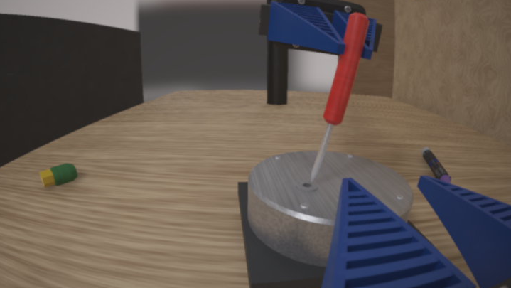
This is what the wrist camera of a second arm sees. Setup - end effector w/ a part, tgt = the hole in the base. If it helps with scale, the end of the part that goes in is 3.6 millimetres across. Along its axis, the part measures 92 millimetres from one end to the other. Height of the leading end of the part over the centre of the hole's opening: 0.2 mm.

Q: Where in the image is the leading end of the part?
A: (311,181)
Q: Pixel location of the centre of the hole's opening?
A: (307,185)
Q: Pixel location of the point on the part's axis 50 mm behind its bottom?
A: (340,93)
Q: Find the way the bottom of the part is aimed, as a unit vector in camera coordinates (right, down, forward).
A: [-0.22, 0.92, 0.33]
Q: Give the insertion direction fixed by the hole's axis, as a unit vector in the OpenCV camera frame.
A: [0.01, 0.94, 0.33]
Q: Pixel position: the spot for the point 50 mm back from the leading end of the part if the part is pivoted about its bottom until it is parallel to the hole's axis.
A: (318,89)
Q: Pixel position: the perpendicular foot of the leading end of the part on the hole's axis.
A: (307,184)
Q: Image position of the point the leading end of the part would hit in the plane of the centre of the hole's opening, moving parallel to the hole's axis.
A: (311,182)
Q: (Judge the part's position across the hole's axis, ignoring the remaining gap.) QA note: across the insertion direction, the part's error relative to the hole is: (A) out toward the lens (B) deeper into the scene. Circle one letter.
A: B
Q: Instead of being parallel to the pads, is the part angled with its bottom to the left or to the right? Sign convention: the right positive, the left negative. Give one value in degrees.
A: -9
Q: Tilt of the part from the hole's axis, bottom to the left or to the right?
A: Left
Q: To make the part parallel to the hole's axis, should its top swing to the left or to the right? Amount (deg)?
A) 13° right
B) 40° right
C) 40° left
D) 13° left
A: D
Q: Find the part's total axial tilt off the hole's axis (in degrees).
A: 14°
